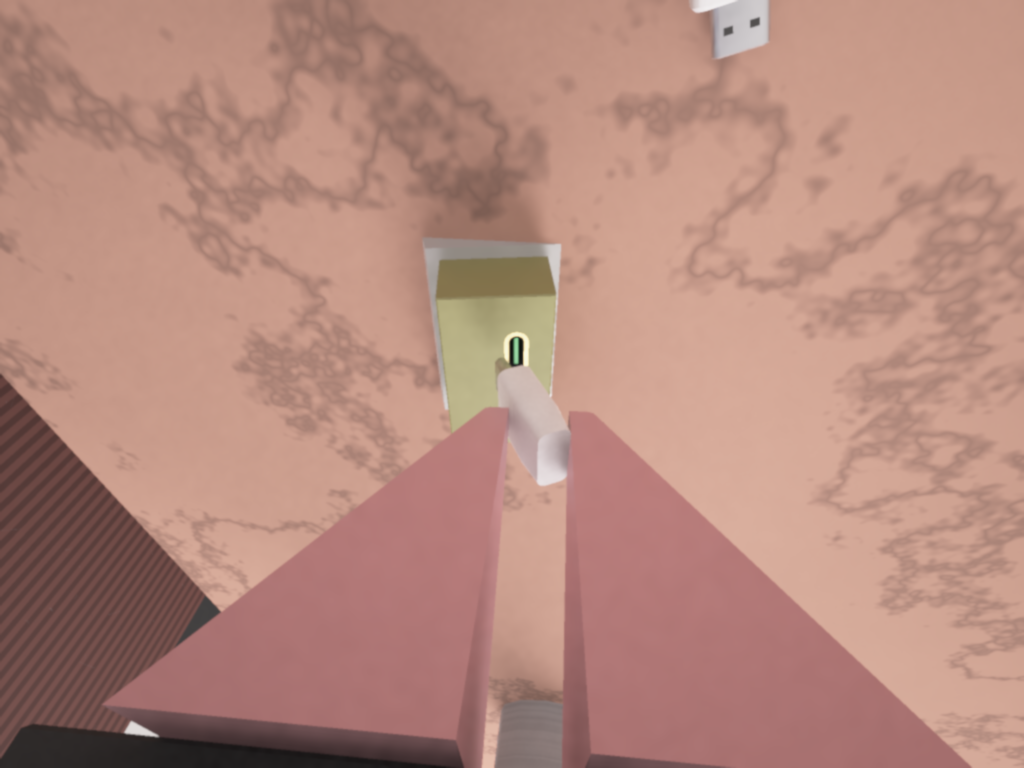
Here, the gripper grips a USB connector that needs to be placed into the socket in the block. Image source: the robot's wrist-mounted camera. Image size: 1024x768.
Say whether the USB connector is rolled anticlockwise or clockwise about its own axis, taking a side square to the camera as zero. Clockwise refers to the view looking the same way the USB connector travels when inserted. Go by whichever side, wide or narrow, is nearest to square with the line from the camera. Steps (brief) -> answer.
Across its tip, its midline runs from (494,375) to (506,372)
Square to the camera, that would run from (495,377) to (506,370)
So it's rolled about 24° clockwise
So: Clockwise
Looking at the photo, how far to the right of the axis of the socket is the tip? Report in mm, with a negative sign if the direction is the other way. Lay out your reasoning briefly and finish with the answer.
Tip at (500,374), socket at (516,353)
Gap along the axis ≈ 6.5 mm
Pushed straight in, it lands at (499,353)
Its miss has a component of 16.7 px to the left
Scale that way ≈ 4.83 px/mm
Offset = 16.7 / 4.83 = 3.5 mm
So: -3.5
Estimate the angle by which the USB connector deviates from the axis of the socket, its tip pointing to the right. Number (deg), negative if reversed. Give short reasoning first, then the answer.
Tip at (500,374)
20 mm back along its center line: (541,439)
If it were straight, that would be at (505,451)
The difference has a component of 36.8 px to the right
At about 5.96 px/mm, that's 36.8 / 5.96 = 6.2 mm
Its tail end leans asin(6.2 / 20) = 18° that way, so its tip points to the left
So: -18
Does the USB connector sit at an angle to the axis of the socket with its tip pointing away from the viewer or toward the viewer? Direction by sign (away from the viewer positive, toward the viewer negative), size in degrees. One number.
3
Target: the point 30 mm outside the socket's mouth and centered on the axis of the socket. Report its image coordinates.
(528,466)
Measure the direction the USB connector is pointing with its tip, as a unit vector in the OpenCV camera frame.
[-0.35, -0.56, 0.75]
